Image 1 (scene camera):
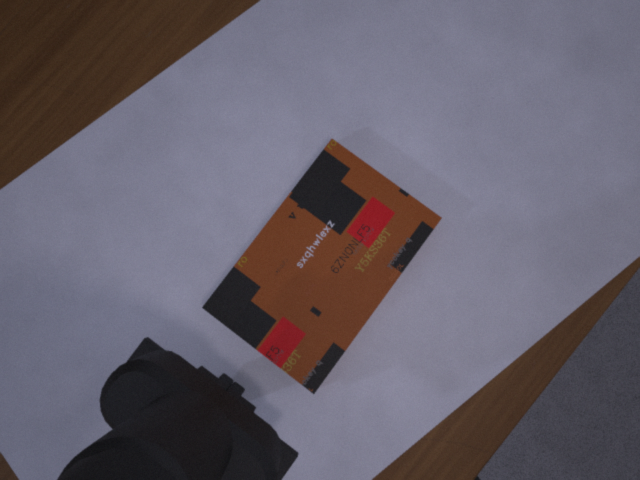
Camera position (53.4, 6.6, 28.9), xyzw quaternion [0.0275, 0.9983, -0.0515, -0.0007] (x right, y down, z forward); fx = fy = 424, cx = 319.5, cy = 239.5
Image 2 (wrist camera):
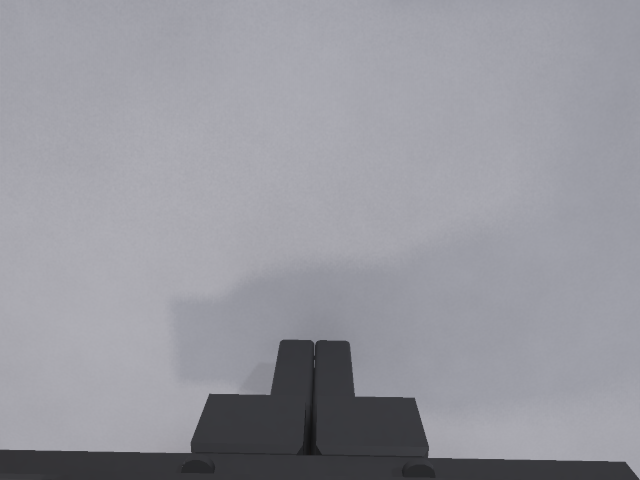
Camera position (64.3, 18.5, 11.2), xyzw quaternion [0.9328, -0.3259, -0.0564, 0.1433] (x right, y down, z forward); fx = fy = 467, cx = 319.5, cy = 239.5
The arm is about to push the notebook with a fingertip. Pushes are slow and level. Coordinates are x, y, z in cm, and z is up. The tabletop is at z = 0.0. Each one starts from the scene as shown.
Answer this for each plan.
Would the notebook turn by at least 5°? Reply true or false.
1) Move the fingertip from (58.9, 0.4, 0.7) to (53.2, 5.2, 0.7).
false
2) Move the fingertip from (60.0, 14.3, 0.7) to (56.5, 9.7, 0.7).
false
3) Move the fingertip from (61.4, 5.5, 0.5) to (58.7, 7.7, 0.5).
true
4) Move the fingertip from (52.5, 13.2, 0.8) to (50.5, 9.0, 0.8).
false
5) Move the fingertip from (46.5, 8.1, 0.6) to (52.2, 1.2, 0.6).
true
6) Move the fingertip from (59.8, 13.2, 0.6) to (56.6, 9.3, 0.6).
false
